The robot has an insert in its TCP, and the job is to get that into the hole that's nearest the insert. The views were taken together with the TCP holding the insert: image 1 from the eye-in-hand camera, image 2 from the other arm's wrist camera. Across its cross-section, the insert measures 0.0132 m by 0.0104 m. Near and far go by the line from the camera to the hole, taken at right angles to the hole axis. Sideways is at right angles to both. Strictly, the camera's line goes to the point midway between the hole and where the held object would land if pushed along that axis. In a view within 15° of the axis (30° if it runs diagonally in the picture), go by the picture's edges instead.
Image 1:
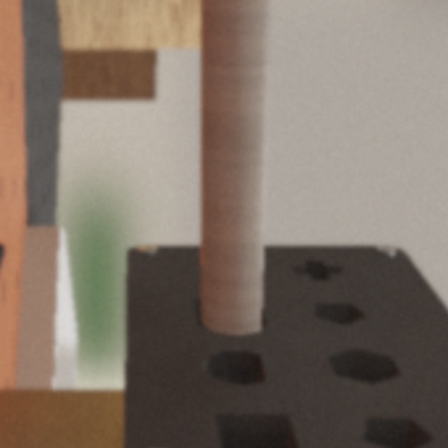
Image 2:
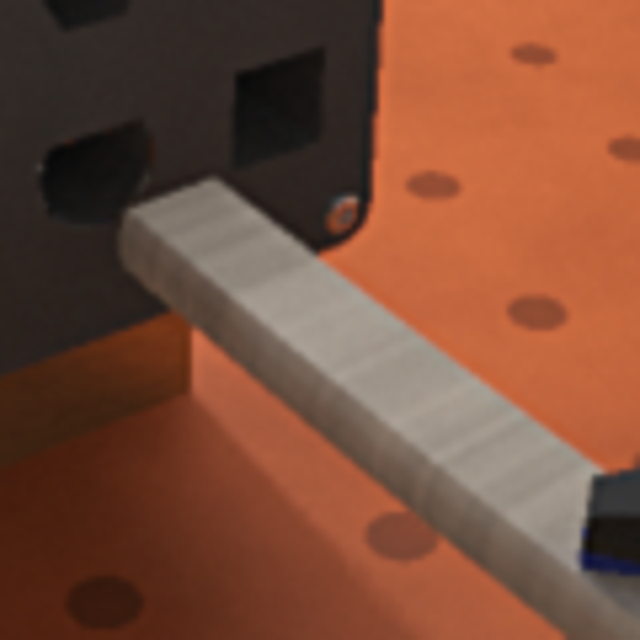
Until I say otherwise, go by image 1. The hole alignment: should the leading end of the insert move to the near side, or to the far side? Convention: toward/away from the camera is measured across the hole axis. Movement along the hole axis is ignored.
far side
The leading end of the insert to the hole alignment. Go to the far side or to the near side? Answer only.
far side
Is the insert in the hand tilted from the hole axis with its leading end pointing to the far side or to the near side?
far side
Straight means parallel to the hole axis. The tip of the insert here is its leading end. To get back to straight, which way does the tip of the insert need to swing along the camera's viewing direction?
Toward the camera
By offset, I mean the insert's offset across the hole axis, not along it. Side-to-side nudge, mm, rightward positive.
1.5 mm
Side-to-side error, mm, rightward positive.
-1.5 mm
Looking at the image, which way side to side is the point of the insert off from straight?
Right
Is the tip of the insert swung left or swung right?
It's swung right.
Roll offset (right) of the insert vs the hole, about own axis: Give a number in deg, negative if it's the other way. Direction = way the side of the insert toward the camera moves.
0
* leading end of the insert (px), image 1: (236, 317)
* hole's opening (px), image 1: (241, 365)
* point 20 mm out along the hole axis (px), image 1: (248, 269)
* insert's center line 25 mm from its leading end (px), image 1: (239, 187)
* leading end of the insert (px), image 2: (171, 224)
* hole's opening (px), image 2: (97, 168)
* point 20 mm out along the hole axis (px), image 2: (202, 254)
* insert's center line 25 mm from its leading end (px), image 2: (324, 348)
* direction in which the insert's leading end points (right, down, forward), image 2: [-0.65, -0.37, 0.66]
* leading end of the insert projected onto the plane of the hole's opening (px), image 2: (114, 176)
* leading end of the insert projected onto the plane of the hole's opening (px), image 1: (233, 370)
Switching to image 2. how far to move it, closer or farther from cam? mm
closer, 2.7 mm
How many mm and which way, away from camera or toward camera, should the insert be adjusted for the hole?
2.7 mm toward the camera.
